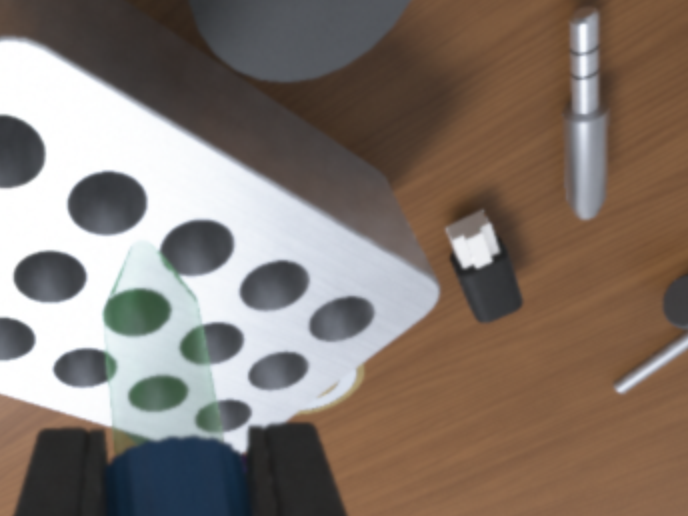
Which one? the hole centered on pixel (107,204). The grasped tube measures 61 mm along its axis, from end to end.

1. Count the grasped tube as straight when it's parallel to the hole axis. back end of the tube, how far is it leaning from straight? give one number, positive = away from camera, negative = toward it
+5.1°
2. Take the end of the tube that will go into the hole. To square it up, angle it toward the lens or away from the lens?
Away from the lens
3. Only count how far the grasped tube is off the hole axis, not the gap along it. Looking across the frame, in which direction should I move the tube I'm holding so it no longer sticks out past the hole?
To the left.
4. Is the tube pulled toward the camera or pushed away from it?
pulled
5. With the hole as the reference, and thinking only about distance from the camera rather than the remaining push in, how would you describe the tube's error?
Closer to the camera than the target
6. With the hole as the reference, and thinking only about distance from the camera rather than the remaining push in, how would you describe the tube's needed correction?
Further from the camera
